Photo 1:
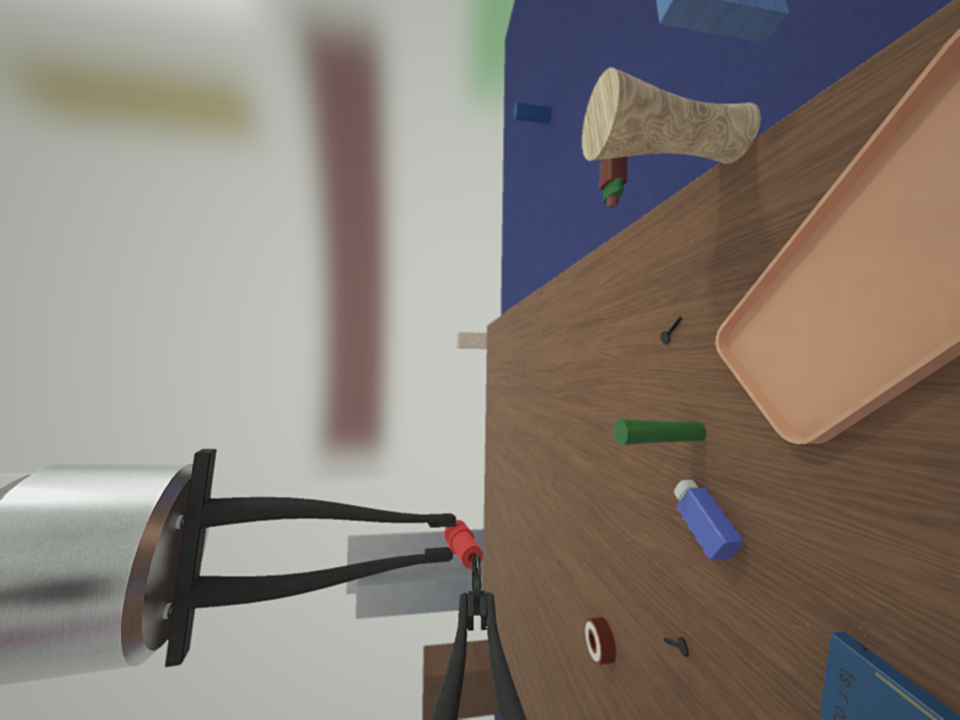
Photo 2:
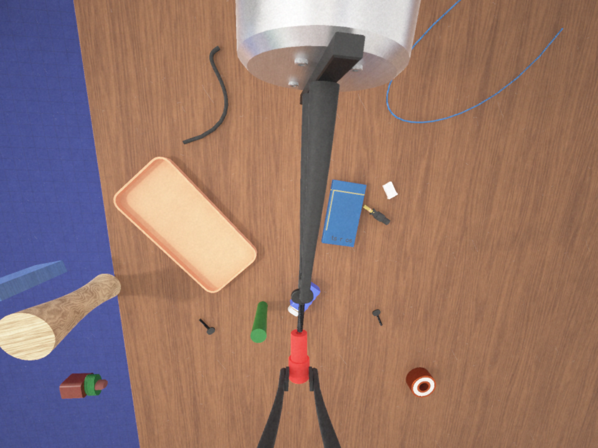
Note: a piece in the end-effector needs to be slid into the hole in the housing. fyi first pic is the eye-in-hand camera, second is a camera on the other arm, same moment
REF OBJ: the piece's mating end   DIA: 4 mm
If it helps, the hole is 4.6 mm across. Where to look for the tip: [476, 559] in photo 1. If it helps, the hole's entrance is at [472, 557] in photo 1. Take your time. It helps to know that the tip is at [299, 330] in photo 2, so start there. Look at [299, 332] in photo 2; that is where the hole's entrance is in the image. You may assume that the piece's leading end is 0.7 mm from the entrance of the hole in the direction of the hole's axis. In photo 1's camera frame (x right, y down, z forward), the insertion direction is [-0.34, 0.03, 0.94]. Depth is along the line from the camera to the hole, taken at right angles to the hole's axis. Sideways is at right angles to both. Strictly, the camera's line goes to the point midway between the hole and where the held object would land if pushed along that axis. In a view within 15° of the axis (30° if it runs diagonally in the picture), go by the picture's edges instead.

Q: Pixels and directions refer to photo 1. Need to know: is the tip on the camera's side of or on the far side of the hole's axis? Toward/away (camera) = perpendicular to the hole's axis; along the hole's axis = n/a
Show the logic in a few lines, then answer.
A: Photo 1: tip at [476, 559], hole at [472, 557]
Photo 2: tip at [299, 330], hole at [299, 332]
Let g be the gap along the axis, d the offset away from photo 1's camera, and s the offset to the right in photo 1
s ≈ 1.0 mm
In photo 1 it looks 1.6 mm out along the axis: 0.53 g + 0.85 d = 1.6
In photo 2 it looks 1.4 mm out along the axis: 0.9 g + 0.27 d + 0.35 s = 1.4
Solving: g = 0.7 mm, d = 1.4 mm
Final answer: Far side

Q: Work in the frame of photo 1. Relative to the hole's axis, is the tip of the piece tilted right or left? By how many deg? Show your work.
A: Tip at [476, 559]
30 mm back along its center line: [476, 600]
If it were straight, that would be at [500, 595]
The difference has a component of 23.0 px left
At about 2.71 px/mm, that's 23.0 / 2.71 = 8.5 mm
Its tail end leans asin(8.5 / 30) = 16° that way, so its tip points right
Final answer: Right, 16°
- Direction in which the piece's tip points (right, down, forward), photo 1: [-0.02, 0.00, 1.00]
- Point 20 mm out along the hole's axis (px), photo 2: [299, 302]
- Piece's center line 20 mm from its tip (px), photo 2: [301, 305]
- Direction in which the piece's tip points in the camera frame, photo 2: [-0.06, 0.94, 0.33]
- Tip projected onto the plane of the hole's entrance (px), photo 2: [299, 331]
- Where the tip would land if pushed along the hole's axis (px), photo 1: [475, 558]

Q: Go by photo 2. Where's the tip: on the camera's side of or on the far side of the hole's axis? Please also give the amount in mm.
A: Far side, 1.7 mm

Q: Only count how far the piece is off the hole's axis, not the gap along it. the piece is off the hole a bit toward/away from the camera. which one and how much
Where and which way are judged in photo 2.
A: away, 1.7 mm

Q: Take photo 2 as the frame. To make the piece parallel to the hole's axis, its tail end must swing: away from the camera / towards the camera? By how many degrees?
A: Away, 18°
